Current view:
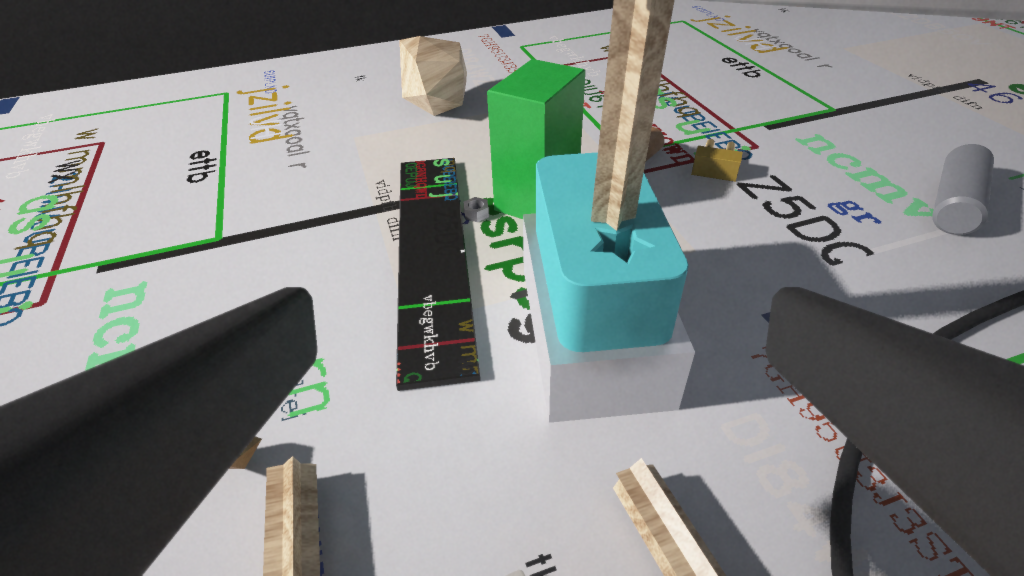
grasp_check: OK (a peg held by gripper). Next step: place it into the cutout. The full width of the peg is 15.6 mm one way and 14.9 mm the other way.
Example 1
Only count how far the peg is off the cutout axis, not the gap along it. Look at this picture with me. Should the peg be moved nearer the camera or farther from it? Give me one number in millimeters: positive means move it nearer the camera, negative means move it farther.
+14 mm
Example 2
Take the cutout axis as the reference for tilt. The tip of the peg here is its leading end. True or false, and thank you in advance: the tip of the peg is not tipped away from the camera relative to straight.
False
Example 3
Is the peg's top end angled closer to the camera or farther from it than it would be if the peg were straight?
It's angled closer to the camera.
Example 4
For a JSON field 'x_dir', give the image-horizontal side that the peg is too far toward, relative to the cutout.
left
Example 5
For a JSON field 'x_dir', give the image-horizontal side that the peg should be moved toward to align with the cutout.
right
